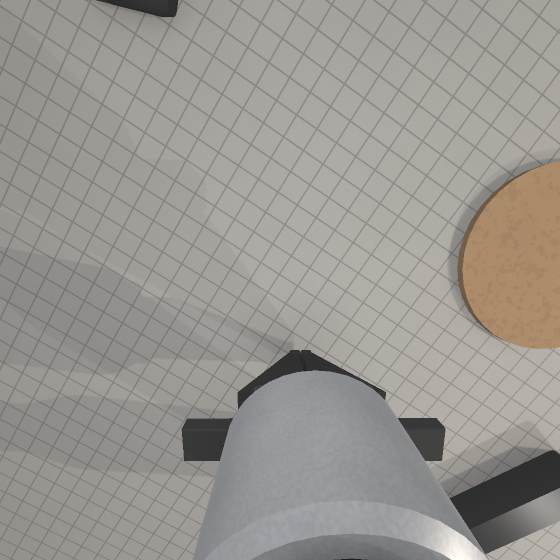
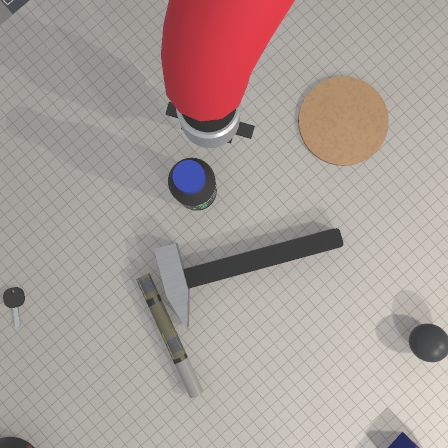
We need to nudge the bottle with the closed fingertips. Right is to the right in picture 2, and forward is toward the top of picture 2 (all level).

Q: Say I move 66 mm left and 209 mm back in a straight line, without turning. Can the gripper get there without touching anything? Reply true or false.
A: false
